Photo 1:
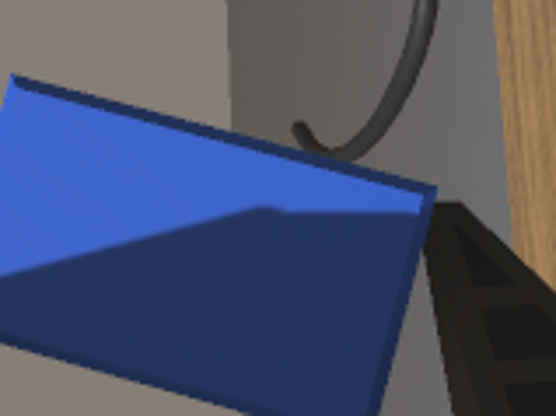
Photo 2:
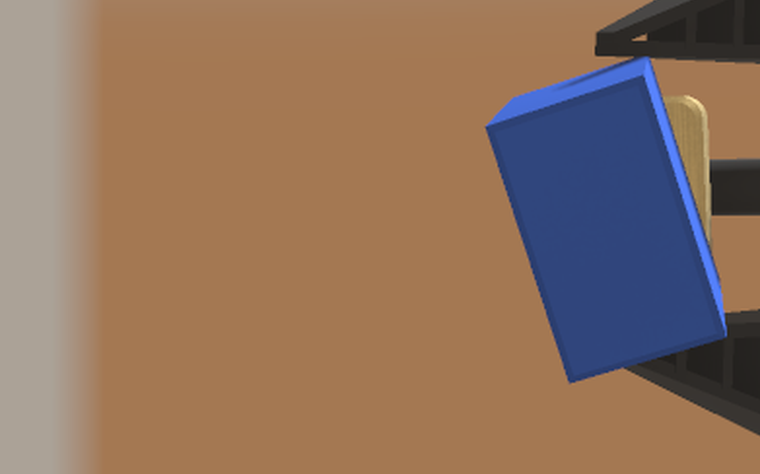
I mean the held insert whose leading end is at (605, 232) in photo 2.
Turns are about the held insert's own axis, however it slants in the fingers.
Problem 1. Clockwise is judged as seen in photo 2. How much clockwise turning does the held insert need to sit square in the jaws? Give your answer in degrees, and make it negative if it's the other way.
19

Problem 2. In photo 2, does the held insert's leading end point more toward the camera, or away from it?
Toward

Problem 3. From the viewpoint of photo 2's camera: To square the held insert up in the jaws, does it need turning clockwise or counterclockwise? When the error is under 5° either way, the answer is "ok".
Clockwise

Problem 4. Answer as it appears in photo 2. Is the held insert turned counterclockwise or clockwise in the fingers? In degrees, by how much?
Counterclockwise, 19°

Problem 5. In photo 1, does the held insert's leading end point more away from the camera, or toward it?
Away

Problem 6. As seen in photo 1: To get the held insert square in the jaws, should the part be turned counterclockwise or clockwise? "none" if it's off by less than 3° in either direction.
Counterclockwise
